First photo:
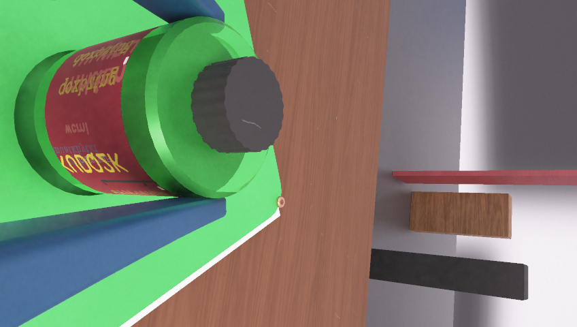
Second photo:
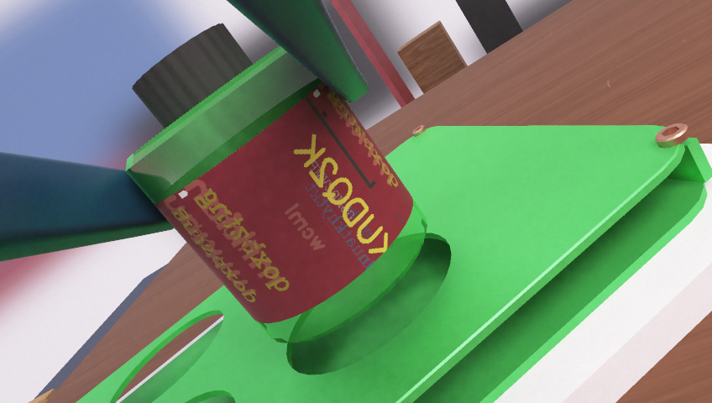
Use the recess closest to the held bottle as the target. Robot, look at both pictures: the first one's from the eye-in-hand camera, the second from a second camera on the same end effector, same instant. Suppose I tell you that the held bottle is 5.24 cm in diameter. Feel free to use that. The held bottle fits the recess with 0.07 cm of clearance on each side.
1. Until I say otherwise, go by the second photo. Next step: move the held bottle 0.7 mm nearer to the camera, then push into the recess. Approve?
Yes. It's already straight, so go ahead.
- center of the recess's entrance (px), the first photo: (91, 123)
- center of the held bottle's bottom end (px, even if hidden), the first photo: (105, 121)
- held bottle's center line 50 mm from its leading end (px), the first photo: (204, 110)
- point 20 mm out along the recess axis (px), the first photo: (124, 119)
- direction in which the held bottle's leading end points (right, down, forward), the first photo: [-0.83, 0.01, 0.56]
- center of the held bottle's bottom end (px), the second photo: (348, 275)
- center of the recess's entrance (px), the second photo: (365, 296)
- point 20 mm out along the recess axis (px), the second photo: (322, 241)
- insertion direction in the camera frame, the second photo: [0.57, 0.77, 0.27]
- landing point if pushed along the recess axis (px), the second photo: (364, 296)
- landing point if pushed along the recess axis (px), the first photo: (93, 123)
